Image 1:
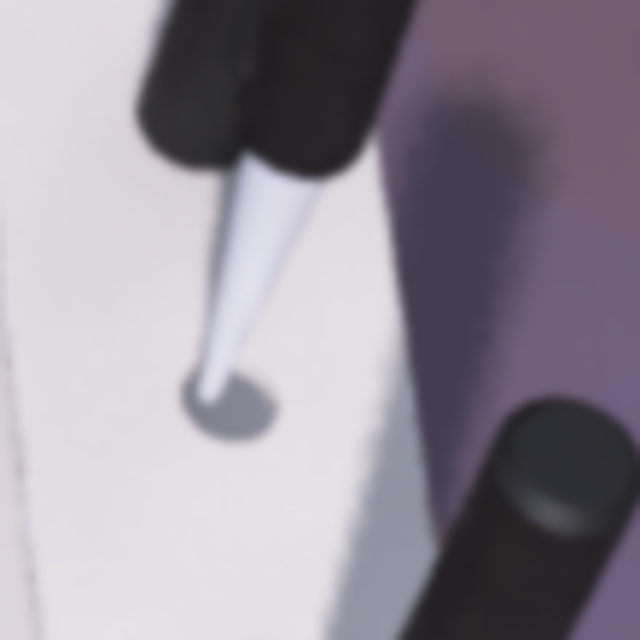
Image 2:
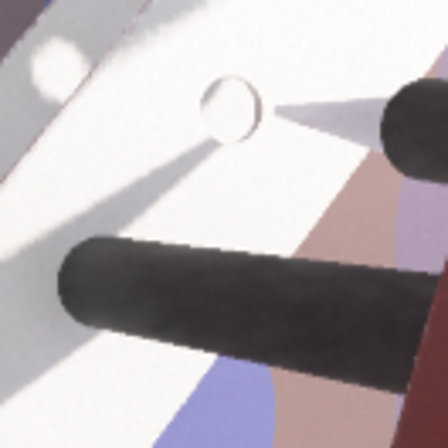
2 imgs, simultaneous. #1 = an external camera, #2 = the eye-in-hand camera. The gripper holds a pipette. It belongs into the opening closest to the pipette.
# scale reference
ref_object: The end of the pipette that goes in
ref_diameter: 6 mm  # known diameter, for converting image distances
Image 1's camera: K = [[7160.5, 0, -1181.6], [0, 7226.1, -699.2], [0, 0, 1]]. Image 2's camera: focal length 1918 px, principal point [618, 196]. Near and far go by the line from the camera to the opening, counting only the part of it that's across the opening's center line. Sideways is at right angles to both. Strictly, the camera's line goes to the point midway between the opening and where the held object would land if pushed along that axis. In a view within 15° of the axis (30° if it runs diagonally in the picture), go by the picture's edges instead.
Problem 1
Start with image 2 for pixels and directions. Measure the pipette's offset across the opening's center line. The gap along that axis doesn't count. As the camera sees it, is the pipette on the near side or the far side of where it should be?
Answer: the far side

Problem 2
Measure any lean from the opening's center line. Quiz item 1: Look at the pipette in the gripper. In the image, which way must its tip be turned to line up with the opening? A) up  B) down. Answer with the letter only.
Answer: B

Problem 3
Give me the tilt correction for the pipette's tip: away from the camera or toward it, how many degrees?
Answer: Toward the camera, 3°
